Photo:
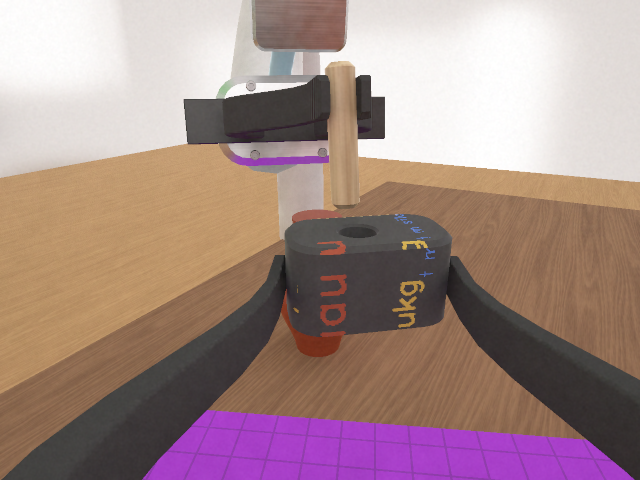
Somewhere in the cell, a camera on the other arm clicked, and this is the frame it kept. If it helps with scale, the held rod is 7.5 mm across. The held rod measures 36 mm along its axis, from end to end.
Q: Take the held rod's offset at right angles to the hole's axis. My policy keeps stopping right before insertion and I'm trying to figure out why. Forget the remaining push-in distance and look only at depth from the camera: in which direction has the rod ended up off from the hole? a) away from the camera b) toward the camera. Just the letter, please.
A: a

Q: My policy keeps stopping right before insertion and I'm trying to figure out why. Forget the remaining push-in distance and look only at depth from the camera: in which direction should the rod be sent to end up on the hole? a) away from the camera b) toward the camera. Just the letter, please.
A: b

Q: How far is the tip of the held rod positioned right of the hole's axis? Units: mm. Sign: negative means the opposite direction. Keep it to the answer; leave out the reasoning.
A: -3.2

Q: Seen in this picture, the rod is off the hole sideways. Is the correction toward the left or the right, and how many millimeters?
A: Toward the right, 3.2 mm

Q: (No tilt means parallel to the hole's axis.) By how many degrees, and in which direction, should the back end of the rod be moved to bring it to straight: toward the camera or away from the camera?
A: 5°, toward the camera

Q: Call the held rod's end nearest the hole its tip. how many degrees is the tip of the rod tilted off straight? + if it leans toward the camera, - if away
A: +5°

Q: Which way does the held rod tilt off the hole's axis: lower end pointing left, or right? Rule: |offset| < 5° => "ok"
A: ok

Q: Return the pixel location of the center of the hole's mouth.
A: (357,230)

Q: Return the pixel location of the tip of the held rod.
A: (345,207)

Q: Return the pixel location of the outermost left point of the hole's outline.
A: (338,230)

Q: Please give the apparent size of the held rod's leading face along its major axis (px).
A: 18 px

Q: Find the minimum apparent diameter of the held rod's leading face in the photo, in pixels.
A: 4 px

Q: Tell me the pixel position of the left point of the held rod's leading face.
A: (336,207)

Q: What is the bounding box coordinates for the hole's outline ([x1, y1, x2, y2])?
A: [338, 224, 376, 237]

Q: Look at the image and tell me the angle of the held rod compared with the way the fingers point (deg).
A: 92°

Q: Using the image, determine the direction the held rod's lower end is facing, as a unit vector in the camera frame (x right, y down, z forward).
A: [0.06, 0.96, 0.26]

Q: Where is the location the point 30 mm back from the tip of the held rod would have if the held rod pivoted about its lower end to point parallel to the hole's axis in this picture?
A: (348,86)

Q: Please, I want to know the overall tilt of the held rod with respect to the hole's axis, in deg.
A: 6°
